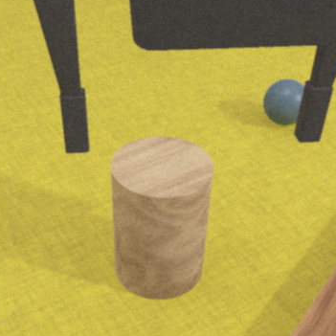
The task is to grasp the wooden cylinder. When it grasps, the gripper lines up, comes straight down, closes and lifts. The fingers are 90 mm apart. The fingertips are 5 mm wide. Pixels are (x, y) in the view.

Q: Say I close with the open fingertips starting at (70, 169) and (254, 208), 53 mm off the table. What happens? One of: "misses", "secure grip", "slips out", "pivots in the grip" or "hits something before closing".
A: secure grip
